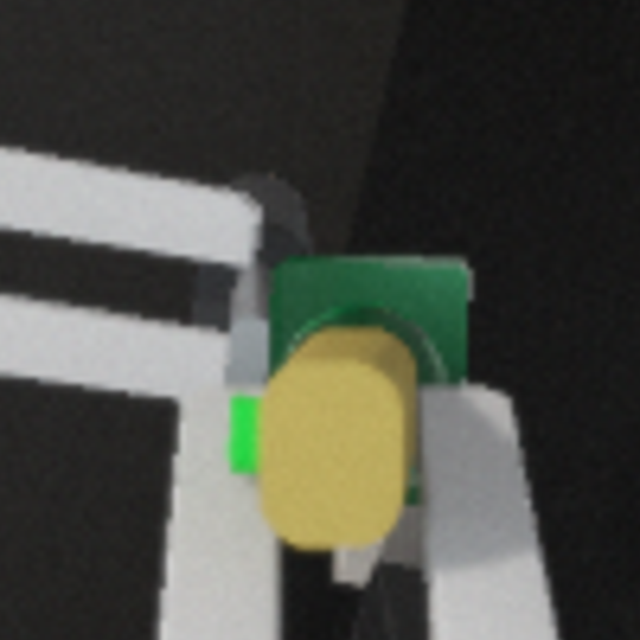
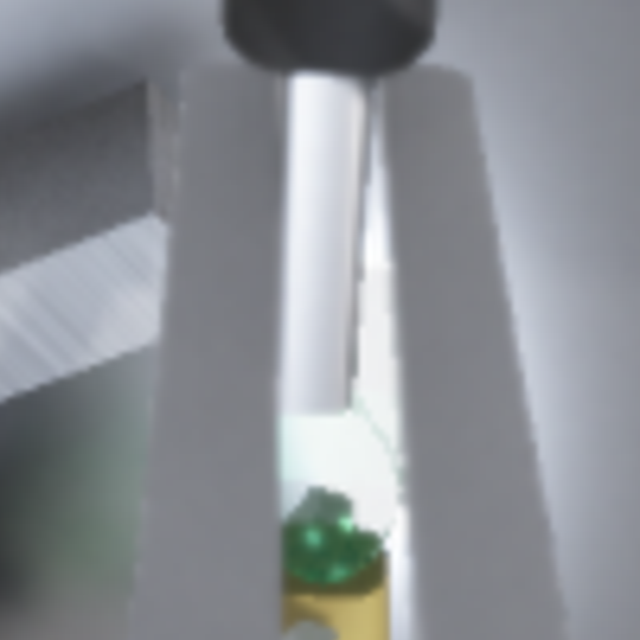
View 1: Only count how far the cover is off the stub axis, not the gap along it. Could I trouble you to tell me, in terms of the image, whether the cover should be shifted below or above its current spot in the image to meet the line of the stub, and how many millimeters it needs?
Above, 1 mm
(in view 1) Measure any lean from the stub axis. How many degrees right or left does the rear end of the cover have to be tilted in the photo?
4.9° right.
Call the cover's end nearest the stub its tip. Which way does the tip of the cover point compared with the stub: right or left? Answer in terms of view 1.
Right
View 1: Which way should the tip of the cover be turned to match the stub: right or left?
Left
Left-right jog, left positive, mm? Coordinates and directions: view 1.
10 mm
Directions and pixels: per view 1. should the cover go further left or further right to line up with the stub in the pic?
further left
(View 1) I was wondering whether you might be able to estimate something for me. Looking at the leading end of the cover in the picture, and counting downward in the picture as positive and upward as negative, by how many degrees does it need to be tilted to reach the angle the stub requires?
-3.8°
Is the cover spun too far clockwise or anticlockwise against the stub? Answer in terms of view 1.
anticlockwise
